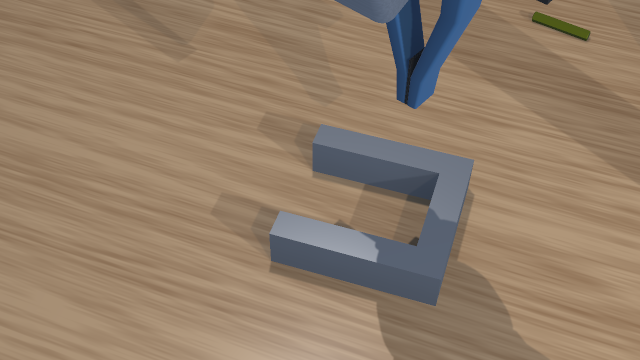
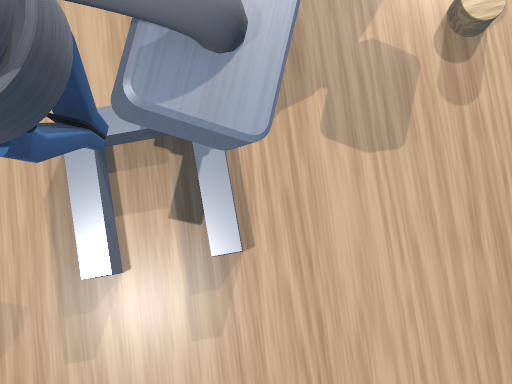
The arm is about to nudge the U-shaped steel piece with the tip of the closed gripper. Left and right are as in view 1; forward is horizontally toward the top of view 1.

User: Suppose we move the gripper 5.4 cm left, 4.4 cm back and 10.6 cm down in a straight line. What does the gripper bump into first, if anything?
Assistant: The U-shaped steel piece
